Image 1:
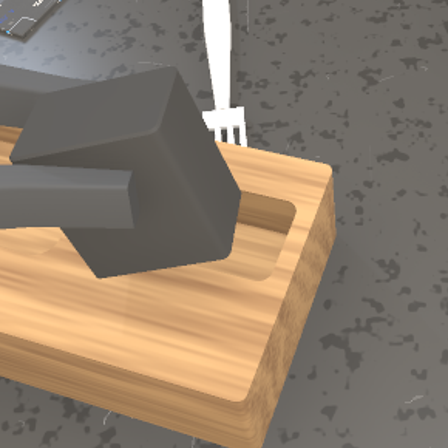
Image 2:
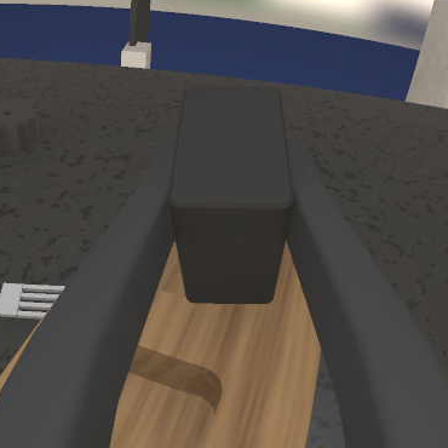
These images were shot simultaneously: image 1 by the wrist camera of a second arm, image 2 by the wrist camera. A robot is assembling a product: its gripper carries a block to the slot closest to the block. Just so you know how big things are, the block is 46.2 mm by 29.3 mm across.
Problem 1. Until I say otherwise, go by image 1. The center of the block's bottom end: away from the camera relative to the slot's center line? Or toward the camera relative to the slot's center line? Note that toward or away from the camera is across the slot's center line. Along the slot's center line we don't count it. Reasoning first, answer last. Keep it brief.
Image 1: bottom at (170, 234), slot at (216, 225)
Image 2: bottom at (230, 246), slot at (193, 249)
Let g be the gap along the axis, d the offset away from image 1's camera, and s the offset to the right in image 1
s ≈ -15.0 mm
In image 1 it looks 1.0 mm out along the axis: 0.58 g + 0.81 d + 0.04 s = 1.0
In image 2 it looks 2.4 mm out along the axis: 0.72 g - 0.26 d + 0.65 s = 2.4
Solving: g = 14.0 mm, d = -8.0 mm
=> Toward

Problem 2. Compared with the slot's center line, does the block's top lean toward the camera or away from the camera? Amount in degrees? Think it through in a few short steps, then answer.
Bottom at (170, 234)
50 mm back along its center line: (100, 121)
If it were straight, that would be at (138, 132)
The difference has a component of 26.0 px away from the camera
At about 2.56 px/mm, that's 26.0 / 2.56 = 10.2 mm
Its top leans asin(10.2 / 50) = 12° that way, so its bottom points toward the camera
=> Away, 12°

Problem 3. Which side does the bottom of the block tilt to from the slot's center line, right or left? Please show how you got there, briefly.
Bottom at (170, 234)
50 mm back along its center line: (100, 121)
If it were straight, that would be at (138, 132)
The difference has a component of 35.0 px left
At about 3.65 px/mm, that's 35.0 / 3.65 = 9.6 mm
Its top leans asin(9.6 / 50) = 11° that way, so its bottom points right
=> Right

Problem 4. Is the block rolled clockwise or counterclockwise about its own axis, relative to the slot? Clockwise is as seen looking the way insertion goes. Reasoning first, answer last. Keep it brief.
Across its bottom, its midline runs from (108, 244) to (235, 223)
Matched to the slot, that would run from (115, 230) to (230, 238)
So it's rolled about 15° counterclockwise
=> Counterclockwise
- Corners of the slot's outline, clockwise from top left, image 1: (169, 173), (300, 203), (267, 284), (129, 248)
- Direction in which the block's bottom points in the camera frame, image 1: [0.30, 0.75, 0.59]
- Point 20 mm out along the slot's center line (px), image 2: (197, 210)
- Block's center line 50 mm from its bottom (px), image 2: (231, 147)
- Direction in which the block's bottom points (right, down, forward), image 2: [-0.01, 0.70, 0.71]
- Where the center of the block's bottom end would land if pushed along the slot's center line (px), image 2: (225, 272)
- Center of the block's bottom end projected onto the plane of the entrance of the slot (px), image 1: (178, 258)

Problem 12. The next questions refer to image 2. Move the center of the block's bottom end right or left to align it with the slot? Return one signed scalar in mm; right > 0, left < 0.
-13.7

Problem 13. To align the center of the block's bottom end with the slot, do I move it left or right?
Left

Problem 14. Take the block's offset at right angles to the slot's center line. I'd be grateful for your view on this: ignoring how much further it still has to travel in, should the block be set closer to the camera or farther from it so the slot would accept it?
farther

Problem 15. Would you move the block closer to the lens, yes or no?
No
